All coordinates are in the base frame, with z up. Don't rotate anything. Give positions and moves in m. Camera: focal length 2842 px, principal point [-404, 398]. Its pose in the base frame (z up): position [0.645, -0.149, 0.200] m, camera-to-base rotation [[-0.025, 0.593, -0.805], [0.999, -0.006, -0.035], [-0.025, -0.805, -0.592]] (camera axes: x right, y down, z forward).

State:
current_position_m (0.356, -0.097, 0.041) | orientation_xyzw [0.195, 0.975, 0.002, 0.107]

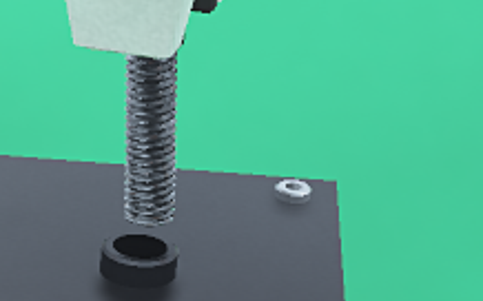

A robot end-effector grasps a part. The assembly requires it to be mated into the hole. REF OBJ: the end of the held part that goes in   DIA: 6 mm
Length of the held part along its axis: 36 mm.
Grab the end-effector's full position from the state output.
(0.356, -0.097, 0.041)
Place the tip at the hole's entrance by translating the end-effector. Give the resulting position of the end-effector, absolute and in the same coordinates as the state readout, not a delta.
(0.359, -0.098, 0.039)
